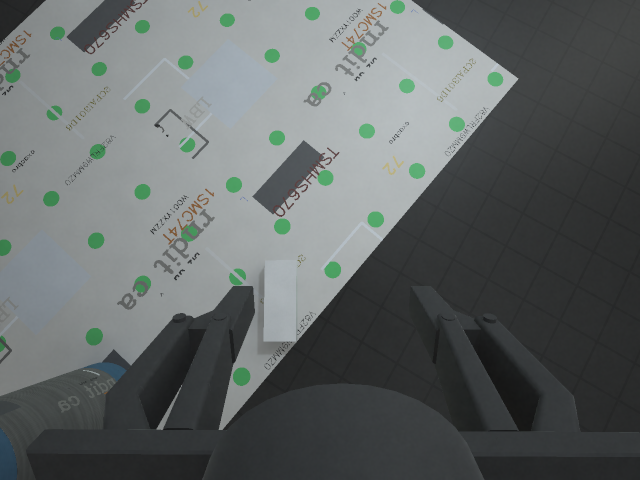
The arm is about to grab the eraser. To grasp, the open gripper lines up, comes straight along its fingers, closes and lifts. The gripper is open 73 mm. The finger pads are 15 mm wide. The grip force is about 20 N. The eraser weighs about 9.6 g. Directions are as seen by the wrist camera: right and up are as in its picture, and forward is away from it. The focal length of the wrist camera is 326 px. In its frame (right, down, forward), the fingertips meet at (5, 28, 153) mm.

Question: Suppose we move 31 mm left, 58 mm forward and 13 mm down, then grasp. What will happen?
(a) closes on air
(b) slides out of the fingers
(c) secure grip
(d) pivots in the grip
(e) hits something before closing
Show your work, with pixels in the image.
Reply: Open fingertips: (223, 303) and (336, 303)
Their height above the table: 11 mm
Way in: clear.
The fingers overlap it by 4 mm from their tips.
Width at the pads: 20 mm
Once gripped, the pads press on it head-on.
Weight: about 9.6 g
Center of mass: (281, 299)
The pads can hold that.
Answer: c
